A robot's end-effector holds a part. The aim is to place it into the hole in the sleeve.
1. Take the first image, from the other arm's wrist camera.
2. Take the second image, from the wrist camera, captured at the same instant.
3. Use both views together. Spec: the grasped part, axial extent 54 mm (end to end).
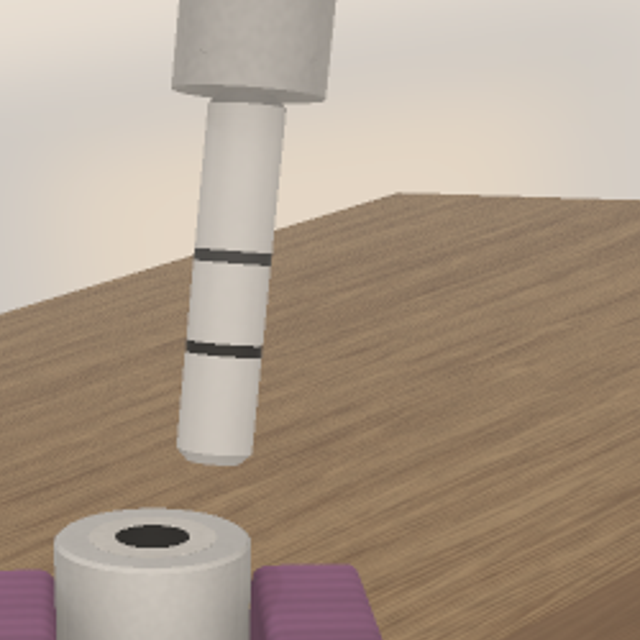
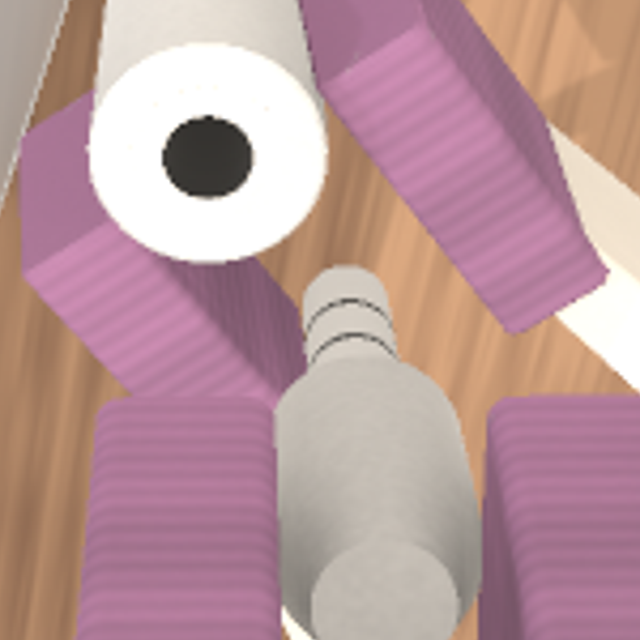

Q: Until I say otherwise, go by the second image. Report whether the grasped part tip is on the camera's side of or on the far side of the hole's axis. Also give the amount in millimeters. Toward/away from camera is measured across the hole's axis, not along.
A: 7.3 mm to the far side
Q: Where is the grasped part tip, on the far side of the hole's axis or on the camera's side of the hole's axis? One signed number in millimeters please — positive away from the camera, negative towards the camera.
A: 7.3
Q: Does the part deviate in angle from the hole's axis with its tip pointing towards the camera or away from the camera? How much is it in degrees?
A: 10 degrees away
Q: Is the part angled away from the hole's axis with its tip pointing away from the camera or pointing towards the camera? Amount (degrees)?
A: 10 degrees away
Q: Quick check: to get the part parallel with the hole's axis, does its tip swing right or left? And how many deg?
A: 0 degrees
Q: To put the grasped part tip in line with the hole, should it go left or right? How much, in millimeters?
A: 10.0 mm left
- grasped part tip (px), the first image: [213, 461]
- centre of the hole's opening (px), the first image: [152, 536]
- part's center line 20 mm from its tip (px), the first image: [236, 219]
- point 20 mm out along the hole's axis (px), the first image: [151, 323]
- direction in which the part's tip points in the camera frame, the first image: [-0.08, 0.98, 0.17]
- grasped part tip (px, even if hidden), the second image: [345, 302]
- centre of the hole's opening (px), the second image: [207, 157]
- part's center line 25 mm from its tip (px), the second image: [360, 420]
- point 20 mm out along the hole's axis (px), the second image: [204, 277]
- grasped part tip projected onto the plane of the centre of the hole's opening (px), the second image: [340, 240]
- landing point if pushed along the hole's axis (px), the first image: [211, 578]
